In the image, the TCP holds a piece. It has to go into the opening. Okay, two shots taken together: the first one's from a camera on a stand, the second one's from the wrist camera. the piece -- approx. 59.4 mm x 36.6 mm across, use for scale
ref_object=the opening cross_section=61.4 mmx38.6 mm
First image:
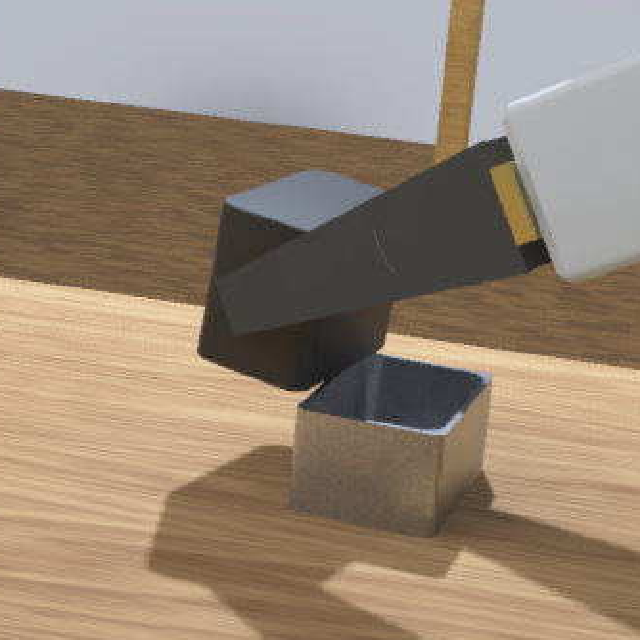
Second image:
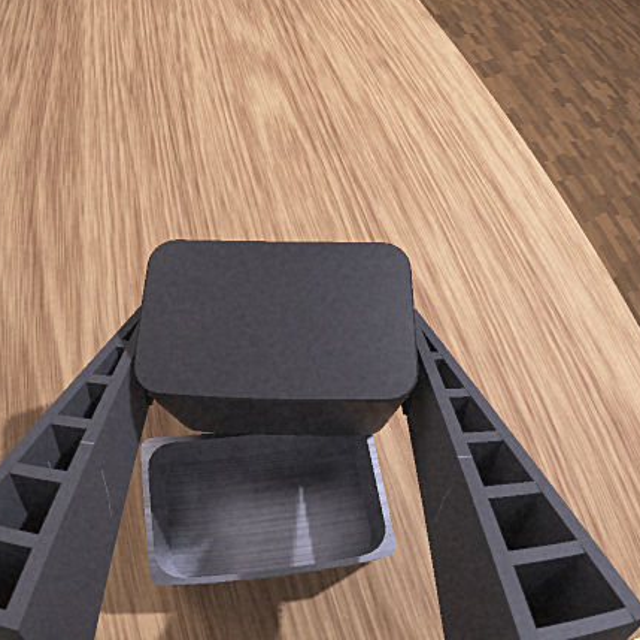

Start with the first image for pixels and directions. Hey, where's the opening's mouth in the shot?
(399, 390)
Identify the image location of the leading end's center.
(293, 349)
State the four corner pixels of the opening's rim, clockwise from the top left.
(302, 407), (364, 352), (488, 374), (439, 433)
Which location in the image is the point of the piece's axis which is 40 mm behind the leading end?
(317, 222)
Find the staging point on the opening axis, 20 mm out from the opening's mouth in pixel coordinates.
(407, 322)
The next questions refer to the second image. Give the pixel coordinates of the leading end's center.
(283, 373)
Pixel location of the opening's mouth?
(264, 500)
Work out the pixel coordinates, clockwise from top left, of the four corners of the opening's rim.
(146, 444), (362, 418), (390, 549), (157, 579)
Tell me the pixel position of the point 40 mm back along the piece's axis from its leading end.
(277, 326)
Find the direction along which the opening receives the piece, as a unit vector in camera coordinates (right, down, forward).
[-0.03, 0.64, 0.77]
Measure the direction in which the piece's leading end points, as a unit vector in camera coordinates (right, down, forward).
[0.01, 0.55, 0.84]
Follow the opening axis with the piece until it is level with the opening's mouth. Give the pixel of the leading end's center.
(283, 376)
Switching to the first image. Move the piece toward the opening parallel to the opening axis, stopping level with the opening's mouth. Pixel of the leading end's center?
(292, 359)
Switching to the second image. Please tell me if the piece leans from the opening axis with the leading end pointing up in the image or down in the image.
up
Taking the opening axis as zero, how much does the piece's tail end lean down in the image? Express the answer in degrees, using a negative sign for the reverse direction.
6
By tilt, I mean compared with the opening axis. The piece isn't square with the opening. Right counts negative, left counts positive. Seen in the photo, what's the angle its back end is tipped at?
2°
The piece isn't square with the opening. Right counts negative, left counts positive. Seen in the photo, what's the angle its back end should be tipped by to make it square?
-2°
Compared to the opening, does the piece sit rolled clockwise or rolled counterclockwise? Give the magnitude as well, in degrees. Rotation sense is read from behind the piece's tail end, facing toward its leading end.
clockwise, 10 degrees
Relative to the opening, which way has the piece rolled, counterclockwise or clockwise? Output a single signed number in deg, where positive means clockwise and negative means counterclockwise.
10
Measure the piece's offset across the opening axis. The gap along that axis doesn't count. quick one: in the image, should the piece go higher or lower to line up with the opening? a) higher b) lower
b
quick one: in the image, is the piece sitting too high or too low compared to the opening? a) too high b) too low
a
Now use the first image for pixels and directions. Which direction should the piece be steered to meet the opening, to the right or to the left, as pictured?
It should be steered to the right.
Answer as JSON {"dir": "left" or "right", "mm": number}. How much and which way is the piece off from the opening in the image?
{"dir": "left", "mm": 31.9}
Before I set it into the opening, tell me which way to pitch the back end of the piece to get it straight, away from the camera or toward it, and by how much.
Away from the camera by 5°
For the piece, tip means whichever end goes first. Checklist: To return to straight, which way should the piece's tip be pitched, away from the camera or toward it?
The tip should be pitched 5° toward the camera.
